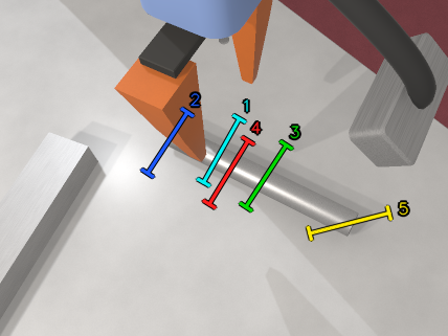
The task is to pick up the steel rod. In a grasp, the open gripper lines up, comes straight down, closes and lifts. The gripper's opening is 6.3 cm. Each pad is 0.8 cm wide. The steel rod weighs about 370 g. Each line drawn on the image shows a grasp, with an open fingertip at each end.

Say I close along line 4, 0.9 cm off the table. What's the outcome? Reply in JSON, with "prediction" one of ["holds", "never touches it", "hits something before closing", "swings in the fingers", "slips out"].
{"prediction": "holds"}
